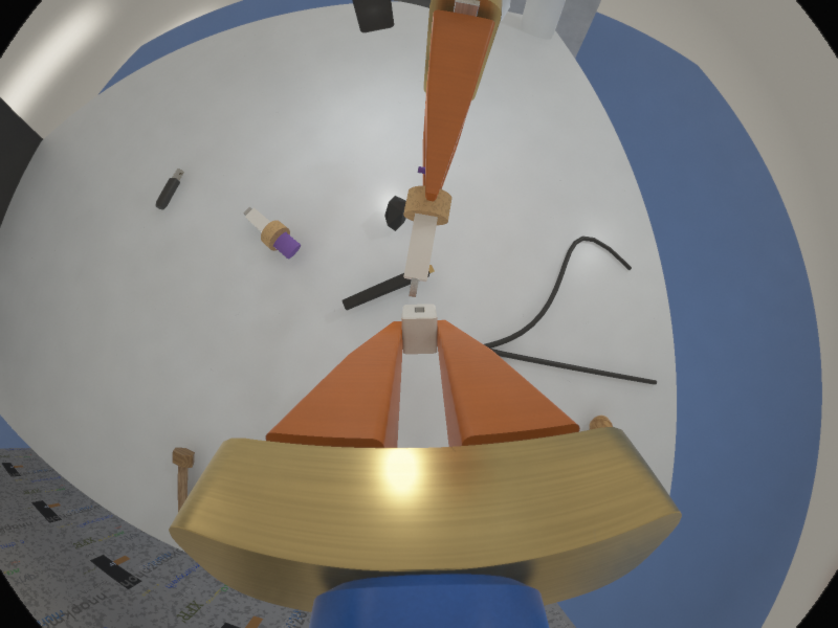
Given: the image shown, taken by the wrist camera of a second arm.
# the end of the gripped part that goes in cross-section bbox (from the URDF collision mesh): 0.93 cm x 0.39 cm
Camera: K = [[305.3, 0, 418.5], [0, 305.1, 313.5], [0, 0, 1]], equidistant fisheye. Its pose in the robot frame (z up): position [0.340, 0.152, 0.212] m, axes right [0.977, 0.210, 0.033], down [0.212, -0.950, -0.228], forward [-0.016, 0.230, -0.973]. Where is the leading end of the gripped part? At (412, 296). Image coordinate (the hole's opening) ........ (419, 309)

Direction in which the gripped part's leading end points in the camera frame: [-0.17, 0.99, 0.03]
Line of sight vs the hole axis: 72.2°
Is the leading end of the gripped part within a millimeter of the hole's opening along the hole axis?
No
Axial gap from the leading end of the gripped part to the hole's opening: 9.3 mm
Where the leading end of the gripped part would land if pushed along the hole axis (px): (412, 313)
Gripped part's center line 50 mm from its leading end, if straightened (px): (408, 198)
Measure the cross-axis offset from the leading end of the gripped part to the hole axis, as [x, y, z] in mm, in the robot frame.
[2.8, 4.8, -6.2]
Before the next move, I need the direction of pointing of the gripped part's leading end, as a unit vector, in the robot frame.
[0.04, -0.97, -0.26]
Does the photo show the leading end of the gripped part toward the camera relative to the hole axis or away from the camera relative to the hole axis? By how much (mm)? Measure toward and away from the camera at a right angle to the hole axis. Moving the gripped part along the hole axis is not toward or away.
Toward, 7.5 mm
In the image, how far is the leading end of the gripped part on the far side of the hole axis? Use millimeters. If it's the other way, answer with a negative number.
-7.5
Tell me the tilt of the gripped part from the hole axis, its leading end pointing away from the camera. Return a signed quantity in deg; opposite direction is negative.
-17.0
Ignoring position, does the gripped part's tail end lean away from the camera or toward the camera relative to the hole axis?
Away
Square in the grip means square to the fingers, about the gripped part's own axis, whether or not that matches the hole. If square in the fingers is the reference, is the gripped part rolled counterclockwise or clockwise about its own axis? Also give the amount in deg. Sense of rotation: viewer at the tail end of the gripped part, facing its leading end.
Unclear from this view: probably between 11.0° clockwise and 17.0° counterclockwise. A closer look or another angle would help.
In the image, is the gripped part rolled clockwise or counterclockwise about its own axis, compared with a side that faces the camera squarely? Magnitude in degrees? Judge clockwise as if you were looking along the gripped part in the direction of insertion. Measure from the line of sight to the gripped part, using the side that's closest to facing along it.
Can't tell exactly from this view: probably between 17.0° clockwise and 11.0° counterclockwise. A closer look or another angle would help.
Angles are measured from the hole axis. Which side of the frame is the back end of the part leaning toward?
Right
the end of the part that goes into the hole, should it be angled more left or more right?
right
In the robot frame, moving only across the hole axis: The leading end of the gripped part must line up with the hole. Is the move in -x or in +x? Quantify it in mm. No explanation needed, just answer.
+x, 2.8 mm
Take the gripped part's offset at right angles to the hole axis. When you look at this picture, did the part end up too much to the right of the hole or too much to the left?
left
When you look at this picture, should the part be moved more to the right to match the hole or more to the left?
right
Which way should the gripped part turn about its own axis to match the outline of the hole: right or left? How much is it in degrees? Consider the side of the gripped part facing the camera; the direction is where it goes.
Unclear from this view: probably between 6.0° left and 22.0° right. A closer look or another angle would help.
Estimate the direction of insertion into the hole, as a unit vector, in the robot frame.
[0.22, -0.82, -0.53]
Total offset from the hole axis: 8.3 mm
